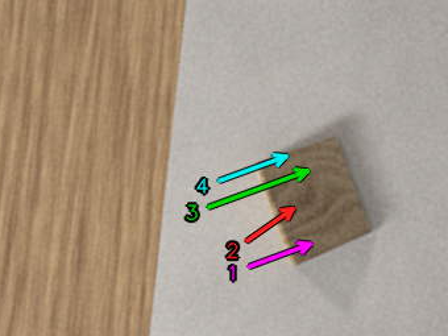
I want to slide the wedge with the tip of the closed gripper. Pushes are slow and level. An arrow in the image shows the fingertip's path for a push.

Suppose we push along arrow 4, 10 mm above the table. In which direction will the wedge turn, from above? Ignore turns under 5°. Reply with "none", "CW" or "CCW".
CW
